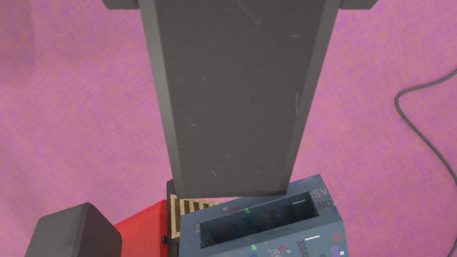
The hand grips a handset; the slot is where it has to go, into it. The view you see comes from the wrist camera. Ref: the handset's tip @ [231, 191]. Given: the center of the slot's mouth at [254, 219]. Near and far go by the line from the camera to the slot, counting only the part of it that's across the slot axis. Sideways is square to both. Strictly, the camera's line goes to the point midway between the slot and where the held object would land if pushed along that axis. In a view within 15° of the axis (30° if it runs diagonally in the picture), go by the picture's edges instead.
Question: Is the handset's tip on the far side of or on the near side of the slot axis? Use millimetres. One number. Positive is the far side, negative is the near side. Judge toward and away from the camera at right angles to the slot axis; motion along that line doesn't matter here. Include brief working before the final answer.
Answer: Tip at [231, 191], slot at [254, 219]
Gap along the axis ≈ 11.1 mm
Pushed straight in, it lands at [238, 203]
Its miss has a component of 21.5 px to the far side
Scale that way ≈ 1.85 px/mm
Offset = 21.5 / 1.85 = 11.6 mm
Answer: 11.6
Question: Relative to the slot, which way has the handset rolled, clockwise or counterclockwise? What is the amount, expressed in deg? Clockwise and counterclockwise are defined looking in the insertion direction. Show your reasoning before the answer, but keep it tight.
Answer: Across its tip, its midline runs from [179, 193] to [281, 189]
Matched to the slot, that would run from [179, 195] to [280, 187]
So it's rolled about 3° clockwise
Answer: 3° clockwise
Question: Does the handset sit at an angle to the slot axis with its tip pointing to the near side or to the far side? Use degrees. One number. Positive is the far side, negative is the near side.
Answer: 10
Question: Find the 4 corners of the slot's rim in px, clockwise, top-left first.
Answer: [199, 222], [308, 190], [318, 215], [200, 248]
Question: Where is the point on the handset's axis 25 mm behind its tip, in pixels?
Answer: [232, 154]
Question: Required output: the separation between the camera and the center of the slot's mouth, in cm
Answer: 12.7 cm
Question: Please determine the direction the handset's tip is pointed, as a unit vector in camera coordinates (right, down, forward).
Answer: [0.00, 0.75, 0.66]
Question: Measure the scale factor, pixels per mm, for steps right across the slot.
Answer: 2.2
